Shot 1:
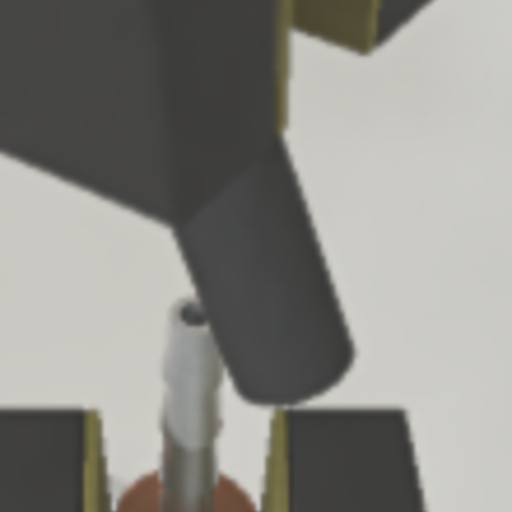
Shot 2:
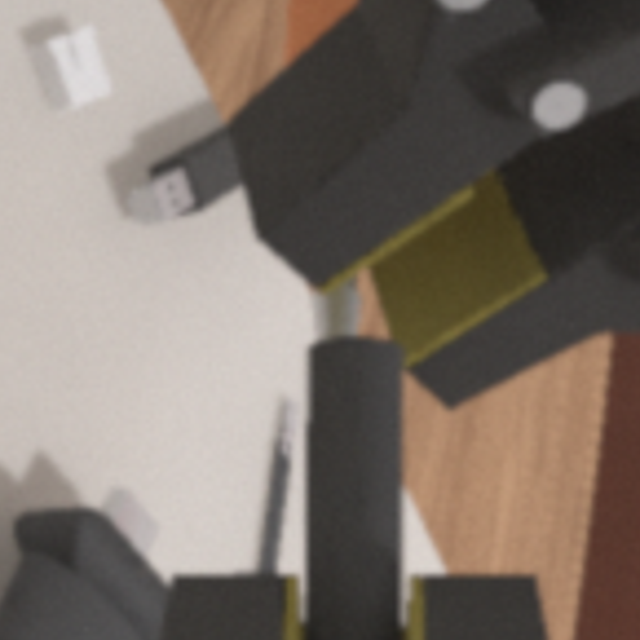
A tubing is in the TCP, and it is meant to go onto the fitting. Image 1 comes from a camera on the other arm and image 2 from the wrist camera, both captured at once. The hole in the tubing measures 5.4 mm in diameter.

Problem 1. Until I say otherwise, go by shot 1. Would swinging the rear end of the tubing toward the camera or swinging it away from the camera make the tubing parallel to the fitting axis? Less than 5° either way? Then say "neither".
toward
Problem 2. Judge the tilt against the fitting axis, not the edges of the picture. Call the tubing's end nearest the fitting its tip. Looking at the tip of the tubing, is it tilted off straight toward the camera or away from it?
Toward
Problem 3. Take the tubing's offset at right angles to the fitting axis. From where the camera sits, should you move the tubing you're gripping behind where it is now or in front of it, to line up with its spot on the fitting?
Behind
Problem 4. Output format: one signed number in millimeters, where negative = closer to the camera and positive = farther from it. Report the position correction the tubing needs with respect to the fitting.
6
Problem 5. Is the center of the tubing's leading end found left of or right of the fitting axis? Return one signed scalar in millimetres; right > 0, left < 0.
7
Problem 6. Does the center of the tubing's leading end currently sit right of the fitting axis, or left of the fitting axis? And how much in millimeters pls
right, 7 mm
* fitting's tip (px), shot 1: (196, 314)
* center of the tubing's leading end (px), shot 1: (295, 370)
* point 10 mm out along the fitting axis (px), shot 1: (200, 209)
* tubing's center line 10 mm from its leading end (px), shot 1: (250, 245)
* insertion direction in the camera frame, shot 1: [-0.03, 0.61, 0.79]
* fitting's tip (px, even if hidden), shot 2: (335, 396)
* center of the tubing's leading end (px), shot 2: (355, 347)
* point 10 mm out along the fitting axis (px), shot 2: (334, 482)
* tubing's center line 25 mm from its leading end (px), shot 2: (354, 631)
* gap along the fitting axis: 2 mm
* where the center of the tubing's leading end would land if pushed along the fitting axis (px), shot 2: (355, 331)
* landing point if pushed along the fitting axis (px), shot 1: (293, 389)
